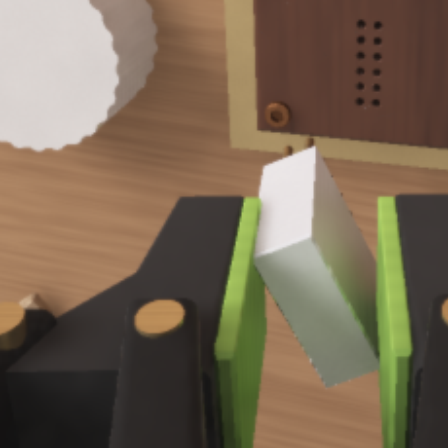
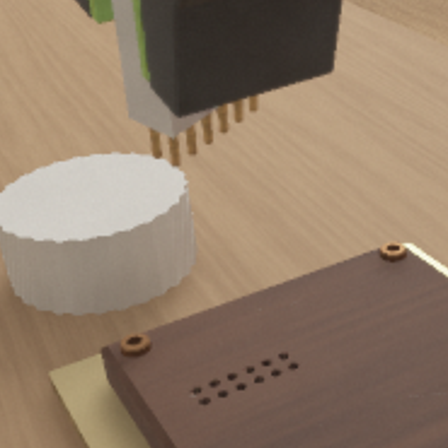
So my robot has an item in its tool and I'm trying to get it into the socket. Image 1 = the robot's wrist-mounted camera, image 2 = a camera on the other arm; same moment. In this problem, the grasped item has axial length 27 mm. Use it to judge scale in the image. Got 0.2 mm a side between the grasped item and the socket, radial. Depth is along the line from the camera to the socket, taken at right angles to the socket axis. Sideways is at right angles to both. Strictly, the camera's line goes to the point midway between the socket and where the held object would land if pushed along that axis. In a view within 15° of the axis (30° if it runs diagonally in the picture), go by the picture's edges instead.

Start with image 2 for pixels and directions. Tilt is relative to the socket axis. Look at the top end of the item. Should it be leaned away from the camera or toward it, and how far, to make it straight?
Away from the camera, 12 degrees
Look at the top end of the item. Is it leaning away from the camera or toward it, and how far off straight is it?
Toward the camera, 12 degrees
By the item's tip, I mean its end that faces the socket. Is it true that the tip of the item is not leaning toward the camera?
Yes
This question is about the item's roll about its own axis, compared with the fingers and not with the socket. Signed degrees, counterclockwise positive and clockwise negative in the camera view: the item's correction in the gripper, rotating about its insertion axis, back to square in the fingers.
-24°
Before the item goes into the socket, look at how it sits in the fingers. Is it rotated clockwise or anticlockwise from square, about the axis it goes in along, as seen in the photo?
It's rotated anticlockwise from square.
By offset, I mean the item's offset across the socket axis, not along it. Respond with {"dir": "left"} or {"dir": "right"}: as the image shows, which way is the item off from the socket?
{"dir": "left"}
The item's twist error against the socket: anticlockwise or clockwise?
The twist error is anticlockwise.
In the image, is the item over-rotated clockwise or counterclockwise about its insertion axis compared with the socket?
counterclockwise
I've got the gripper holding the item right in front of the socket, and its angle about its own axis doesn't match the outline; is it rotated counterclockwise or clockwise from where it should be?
It's rotated 24° counterclockwise from where it should be.
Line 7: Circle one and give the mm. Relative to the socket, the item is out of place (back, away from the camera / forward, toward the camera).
Forward, toward the camera, 2 mm
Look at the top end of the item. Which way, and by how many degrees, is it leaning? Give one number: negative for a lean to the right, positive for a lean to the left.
-3°
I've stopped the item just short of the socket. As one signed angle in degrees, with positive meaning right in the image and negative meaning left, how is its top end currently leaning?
3°
